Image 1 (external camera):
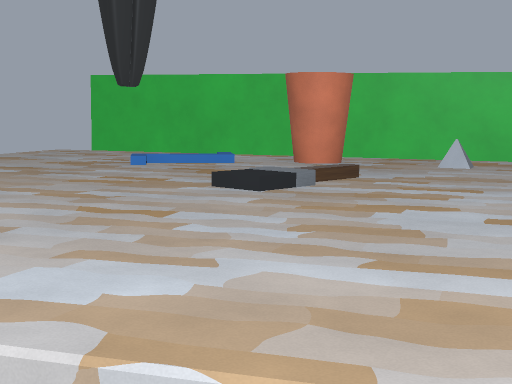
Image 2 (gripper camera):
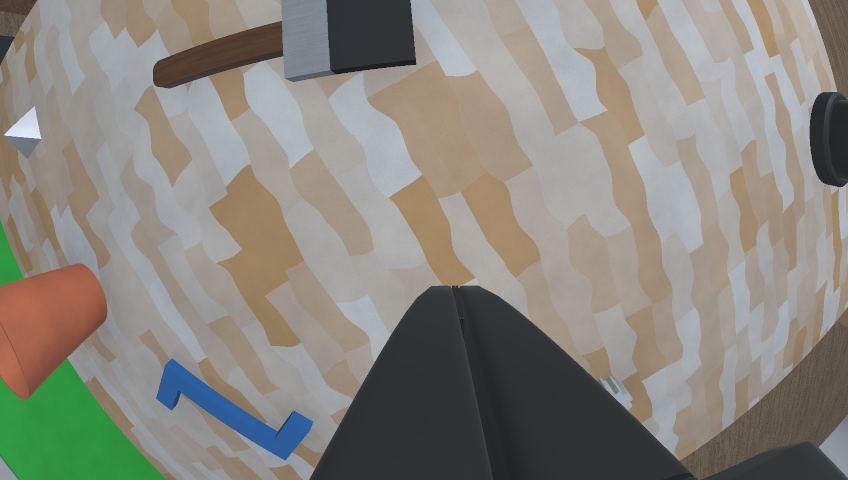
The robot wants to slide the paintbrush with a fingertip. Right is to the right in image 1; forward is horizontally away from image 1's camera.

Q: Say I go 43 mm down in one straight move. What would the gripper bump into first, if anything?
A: Nothing
